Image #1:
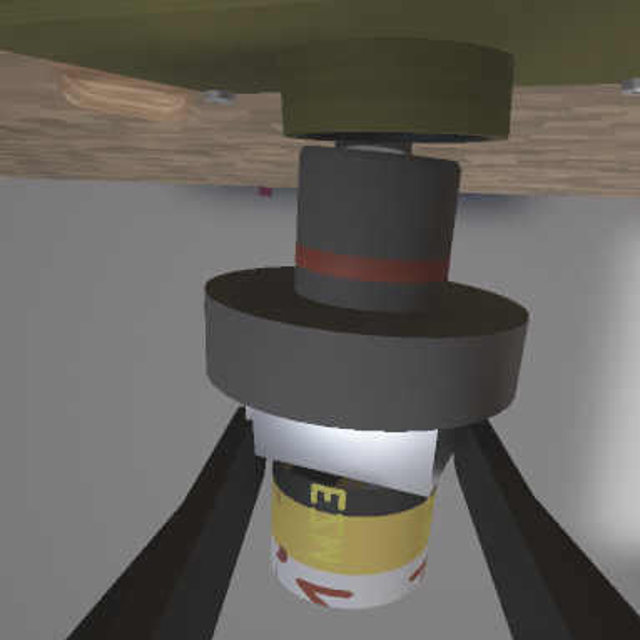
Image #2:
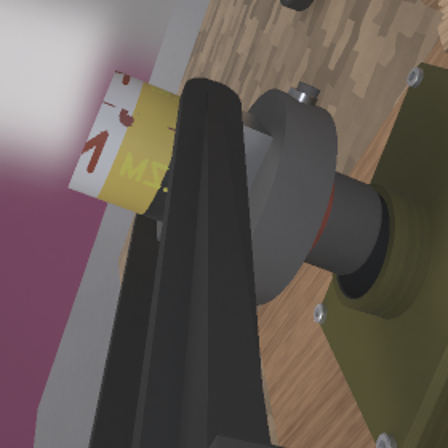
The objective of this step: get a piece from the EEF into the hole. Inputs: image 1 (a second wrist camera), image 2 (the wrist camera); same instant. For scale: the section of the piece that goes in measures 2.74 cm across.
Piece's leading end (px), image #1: (381, 154)
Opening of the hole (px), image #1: (396, 138)
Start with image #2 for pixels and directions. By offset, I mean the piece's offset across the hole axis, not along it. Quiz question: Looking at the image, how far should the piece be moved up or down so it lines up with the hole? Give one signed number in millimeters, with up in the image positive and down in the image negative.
-3 mm
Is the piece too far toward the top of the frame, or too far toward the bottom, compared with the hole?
Too far toward the top
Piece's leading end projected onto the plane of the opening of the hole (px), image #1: (381, 138)
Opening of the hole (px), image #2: (360, 243)
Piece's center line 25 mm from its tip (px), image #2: (278, 200)
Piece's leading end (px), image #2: (355, 229)
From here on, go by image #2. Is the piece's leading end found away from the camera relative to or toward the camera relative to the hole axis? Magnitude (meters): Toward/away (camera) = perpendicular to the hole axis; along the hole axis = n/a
0.001 m away
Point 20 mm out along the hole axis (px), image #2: (296, 224)
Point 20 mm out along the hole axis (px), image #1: (394, 263)
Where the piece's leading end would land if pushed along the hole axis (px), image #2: (362, 232)
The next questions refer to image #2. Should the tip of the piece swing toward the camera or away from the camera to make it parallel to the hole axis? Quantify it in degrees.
3° toward
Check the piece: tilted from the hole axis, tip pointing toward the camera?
No
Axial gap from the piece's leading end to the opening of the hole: 0.002 m
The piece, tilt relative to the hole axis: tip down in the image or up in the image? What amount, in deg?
4° down
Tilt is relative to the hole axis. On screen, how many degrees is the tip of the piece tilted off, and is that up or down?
4°, down
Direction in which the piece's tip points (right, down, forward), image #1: [0.10, -0.93, -0.36]
